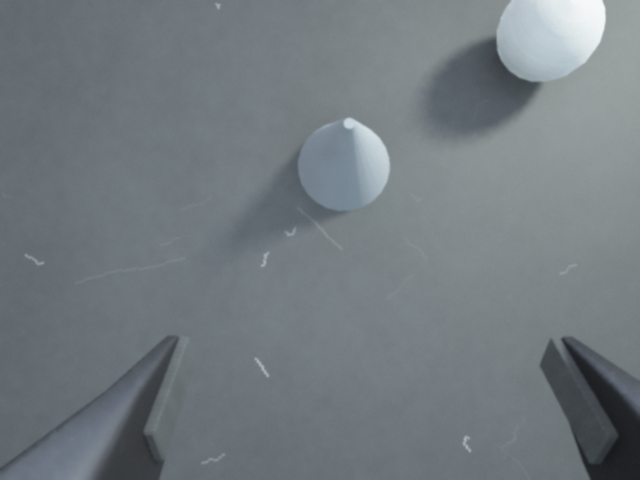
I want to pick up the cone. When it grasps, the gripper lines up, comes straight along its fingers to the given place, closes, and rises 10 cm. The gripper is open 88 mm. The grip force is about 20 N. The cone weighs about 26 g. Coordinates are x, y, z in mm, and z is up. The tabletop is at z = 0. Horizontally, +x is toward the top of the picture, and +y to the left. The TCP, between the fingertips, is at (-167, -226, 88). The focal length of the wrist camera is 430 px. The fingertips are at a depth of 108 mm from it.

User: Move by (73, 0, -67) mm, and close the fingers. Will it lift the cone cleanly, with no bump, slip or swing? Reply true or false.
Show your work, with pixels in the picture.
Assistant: Open fingertips: (246, 151) and (454, 150)
Their height above the table: 22 mm
Way in: clear.
The fingers overlap it by 18 mm from their tips.
Width at the pads: 27 mm
Once gripped, the pads press on it about 25° from head-on.
Weight: about 26 g
Center of mass: (344, 156)
The pads can hold that.
Answer: true

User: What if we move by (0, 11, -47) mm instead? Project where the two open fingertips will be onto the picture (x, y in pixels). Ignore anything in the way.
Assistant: (203, 330) and (446, 331)

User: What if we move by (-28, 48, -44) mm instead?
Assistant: (94, 413) and (346, 415)

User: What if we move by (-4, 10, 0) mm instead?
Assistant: (152, 367) and (503, 369)

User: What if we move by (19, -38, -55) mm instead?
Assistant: (338, 279) and (570, 279)

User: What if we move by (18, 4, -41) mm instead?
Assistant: (220, 281) and (471, 281)

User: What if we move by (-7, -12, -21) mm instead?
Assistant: (253, 362) and (550, 364)

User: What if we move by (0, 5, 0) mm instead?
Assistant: (174, 349) and (524, 350)
